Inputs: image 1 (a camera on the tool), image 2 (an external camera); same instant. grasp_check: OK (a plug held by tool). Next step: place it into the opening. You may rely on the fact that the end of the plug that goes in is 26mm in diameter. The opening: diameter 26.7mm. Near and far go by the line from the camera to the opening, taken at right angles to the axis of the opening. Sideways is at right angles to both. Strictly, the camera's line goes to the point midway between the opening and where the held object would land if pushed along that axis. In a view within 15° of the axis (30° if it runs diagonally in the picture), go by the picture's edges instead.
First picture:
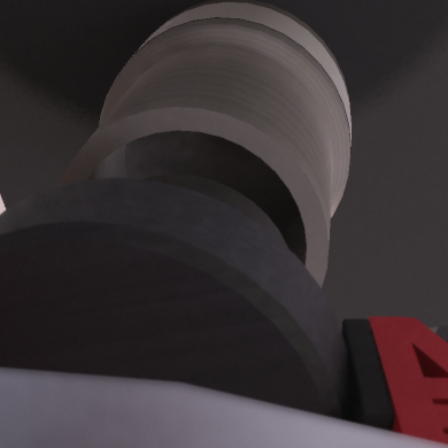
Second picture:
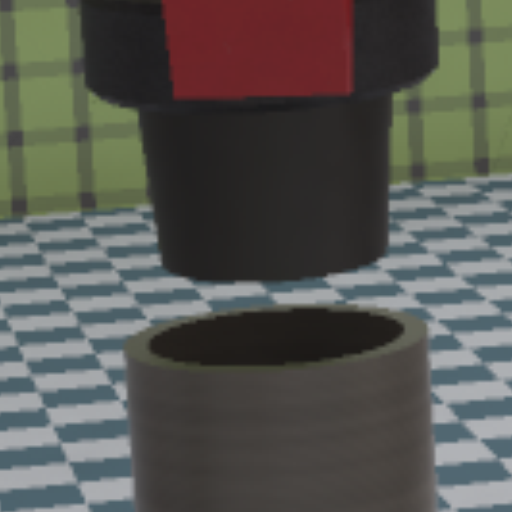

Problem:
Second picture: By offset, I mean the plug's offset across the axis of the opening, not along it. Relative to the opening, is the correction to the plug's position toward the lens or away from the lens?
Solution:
Toward the lens
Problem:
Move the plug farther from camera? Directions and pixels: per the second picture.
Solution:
No
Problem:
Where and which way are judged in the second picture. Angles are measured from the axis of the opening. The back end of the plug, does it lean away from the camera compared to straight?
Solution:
No
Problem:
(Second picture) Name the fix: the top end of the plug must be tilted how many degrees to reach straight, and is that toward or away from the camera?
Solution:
2 degrees away from the camera
